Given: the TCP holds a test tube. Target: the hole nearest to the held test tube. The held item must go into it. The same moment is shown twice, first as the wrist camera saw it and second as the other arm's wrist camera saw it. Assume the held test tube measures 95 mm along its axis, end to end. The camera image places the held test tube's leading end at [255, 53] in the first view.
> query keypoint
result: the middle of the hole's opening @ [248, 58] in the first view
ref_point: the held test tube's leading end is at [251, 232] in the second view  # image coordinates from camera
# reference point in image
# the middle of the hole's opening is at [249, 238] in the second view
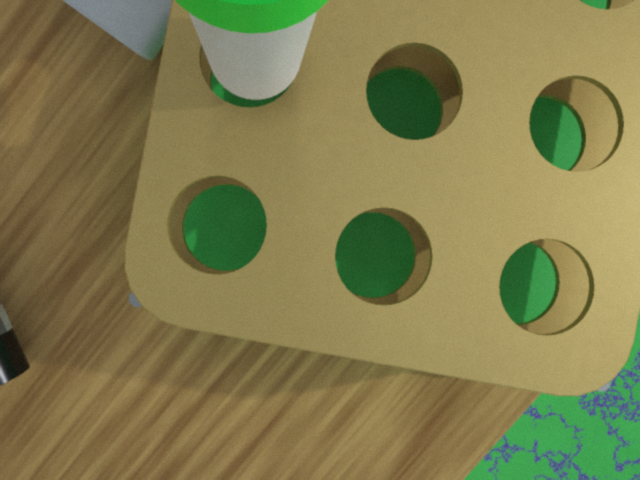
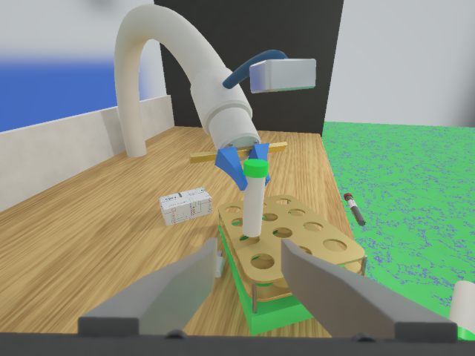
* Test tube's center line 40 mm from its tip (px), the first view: [253, 10]
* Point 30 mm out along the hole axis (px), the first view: [239, 19]
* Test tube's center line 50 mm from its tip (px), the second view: [253, 197]
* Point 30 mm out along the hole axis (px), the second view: [248, 218]
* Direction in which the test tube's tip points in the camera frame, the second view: [-0.04, 0.93, 0.36]
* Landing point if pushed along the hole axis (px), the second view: [251, 238]
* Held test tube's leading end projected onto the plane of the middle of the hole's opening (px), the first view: [257, 63]

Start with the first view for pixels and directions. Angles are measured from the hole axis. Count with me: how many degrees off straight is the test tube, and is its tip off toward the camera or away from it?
5 degrees, away from the camera.

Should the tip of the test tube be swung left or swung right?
It should be swung right.

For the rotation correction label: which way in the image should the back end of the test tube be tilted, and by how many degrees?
Left, 2°

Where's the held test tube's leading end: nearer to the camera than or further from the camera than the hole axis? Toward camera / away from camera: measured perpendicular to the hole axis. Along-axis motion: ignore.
Nearer

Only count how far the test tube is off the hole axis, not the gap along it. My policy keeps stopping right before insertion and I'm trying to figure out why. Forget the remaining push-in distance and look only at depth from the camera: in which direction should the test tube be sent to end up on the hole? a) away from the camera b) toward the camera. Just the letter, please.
a

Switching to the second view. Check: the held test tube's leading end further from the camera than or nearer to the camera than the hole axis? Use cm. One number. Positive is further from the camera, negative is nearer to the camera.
0.0

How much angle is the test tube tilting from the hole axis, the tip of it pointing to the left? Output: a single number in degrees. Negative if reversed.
5

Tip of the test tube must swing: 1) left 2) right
2
